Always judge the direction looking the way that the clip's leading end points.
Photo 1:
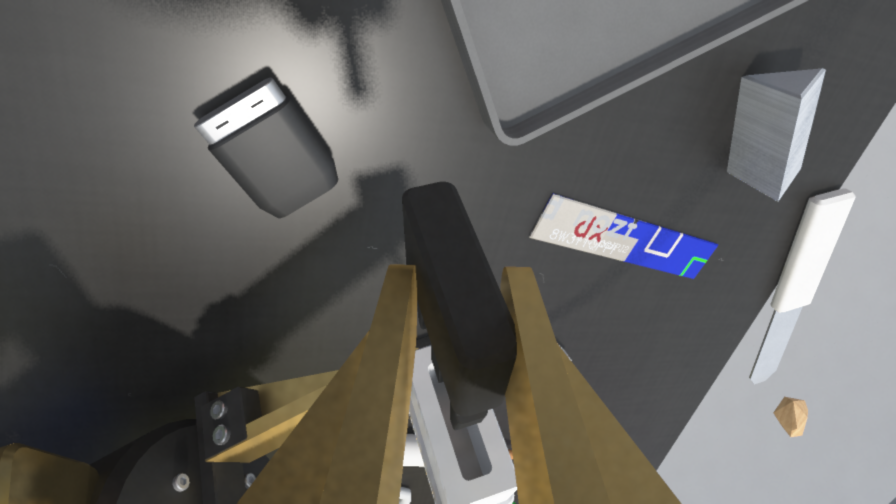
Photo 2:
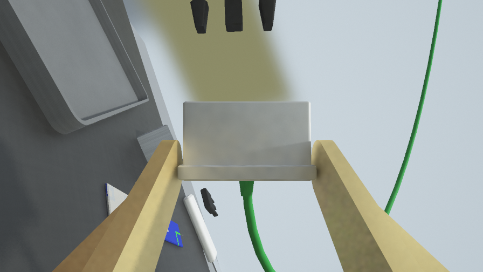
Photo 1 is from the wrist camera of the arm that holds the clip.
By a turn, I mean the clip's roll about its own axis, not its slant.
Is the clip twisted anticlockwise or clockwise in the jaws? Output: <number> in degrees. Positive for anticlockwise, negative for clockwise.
19
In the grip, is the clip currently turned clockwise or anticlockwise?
Anticlockwise
